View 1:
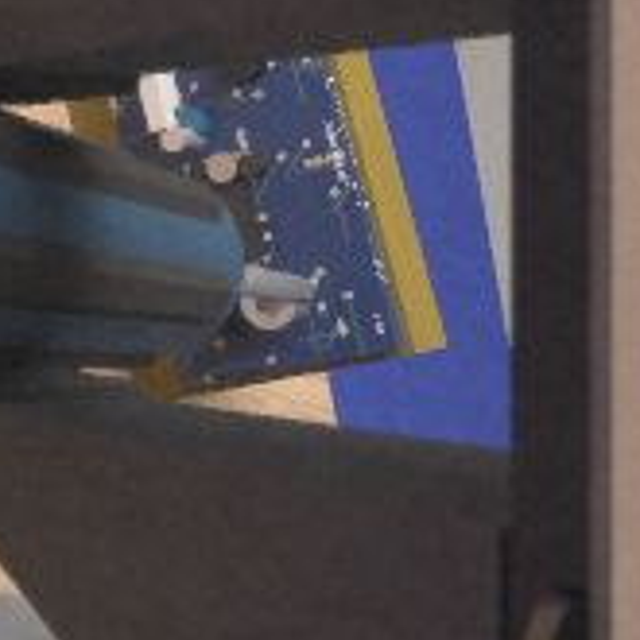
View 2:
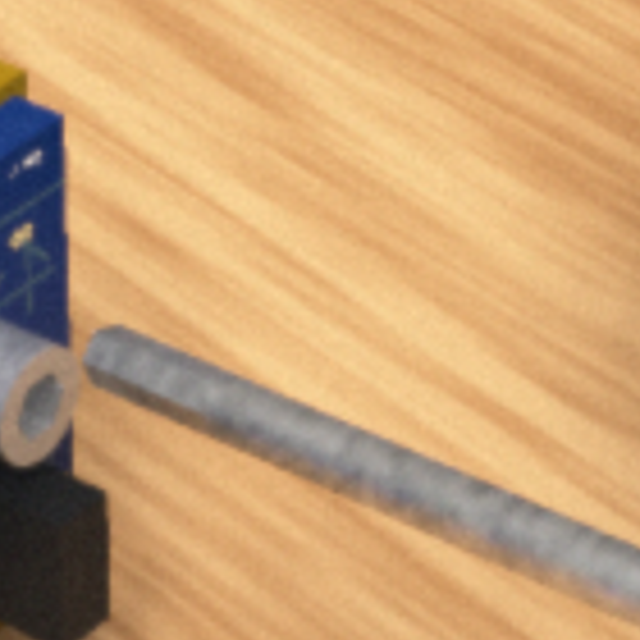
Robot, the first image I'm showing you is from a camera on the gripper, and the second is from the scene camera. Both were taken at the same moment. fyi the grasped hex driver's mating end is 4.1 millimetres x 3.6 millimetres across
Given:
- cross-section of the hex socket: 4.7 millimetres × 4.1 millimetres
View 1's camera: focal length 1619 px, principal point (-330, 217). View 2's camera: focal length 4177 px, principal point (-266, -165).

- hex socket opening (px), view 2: (40, 406)

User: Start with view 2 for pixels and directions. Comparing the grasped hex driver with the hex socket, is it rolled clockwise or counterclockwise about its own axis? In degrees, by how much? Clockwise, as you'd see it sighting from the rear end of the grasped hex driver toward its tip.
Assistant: Can't tell exactly from this view: probably between 28° clockwise and 4° counterclockwise. A closer look or another angle would help.
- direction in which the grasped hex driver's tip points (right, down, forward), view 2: [-0.68, -0.24, 0.69]
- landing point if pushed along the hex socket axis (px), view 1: (312, 290)
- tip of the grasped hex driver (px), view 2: (101, 352)
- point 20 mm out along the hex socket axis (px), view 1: (224, 307)
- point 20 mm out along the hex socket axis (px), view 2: (298, 526)
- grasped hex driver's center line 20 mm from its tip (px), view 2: (356, 464)
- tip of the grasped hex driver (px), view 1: (302, 291)
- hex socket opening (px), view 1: (268, 302)

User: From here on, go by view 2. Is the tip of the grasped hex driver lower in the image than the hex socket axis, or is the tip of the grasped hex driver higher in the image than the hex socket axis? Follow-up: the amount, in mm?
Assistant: 4.6 mm higher

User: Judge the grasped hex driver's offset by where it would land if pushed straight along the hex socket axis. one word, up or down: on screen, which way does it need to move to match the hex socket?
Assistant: down

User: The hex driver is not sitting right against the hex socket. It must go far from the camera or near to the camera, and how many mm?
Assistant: Far from the camera, by 4.6 mm.

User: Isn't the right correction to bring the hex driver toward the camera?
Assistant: No
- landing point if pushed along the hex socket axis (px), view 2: (35, 323)

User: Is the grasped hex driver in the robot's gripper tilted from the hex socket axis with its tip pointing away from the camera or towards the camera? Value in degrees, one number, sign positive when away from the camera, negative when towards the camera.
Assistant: 5
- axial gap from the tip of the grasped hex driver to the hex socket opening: 5.3 mm
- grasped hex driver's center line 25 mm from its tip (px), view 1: (255, 283)

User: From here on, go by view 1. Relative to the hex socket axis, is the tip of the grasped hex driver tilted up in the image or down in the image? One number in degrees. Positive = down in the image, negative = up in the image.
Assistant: 4

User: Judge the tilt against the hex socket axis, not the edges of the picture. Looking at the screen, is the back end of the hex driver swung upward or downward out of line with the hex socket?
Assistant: upward
